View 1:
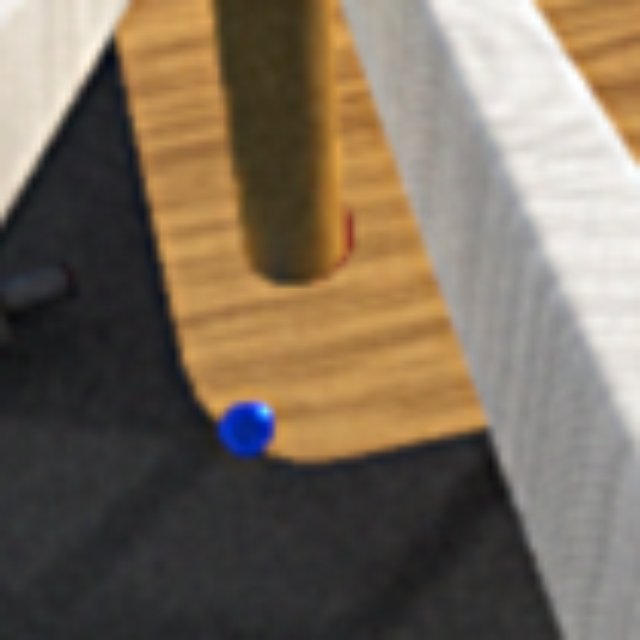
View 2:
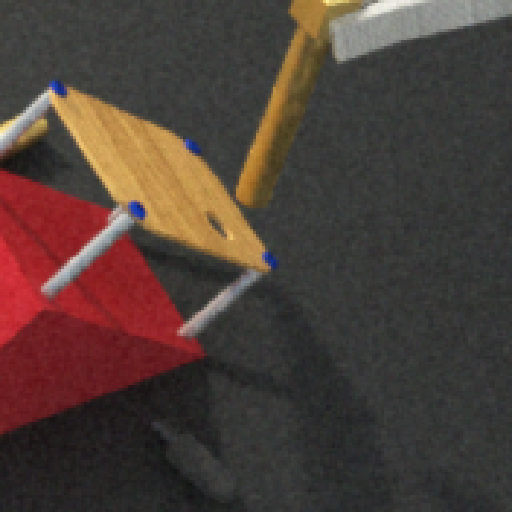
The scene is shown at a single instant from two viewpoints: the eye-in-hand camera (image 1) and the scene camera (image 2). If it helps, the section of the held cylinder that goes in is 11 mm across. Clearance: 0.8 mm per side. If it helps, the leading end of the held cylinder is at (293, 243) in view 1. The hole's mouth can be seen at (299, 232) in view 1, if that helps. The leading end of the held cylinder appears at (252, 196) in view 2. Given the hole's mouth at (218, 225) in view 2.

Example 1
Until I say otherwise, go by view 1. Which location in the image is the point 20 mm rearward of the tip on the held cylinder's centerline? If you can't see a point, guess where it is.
(284, 143)

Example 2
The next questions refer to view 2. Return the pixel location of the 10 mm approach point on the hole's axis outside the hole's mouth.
(241, 205)

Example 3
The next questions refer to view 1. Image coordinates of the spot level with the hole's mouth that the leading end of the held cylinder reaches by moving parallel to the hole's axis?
(298, 235)

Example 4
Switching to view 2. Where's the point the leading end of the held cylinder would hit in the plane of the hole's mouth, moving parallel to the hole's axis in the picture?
(219, 225)

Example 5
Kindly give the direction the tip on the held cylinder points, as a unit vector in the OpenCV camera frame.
[-0.19, 0.74, 0.65]

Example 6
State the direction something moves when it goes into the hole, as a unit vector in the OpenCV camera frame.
[-0.67, 0.65, 0.35]

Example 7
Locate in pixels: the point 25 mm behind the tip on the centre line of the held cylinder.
(274, 137)

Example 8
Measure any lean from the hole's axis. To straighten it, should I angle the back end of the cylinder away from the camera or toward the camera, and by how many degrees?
Away from the camera, 27 degrees

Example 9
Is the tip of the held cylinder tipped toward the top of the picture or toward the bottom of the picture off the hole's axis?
Down

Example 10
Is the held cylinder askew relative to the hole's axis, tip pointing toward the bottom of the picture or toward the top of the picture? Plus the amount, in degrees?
21 degrees down
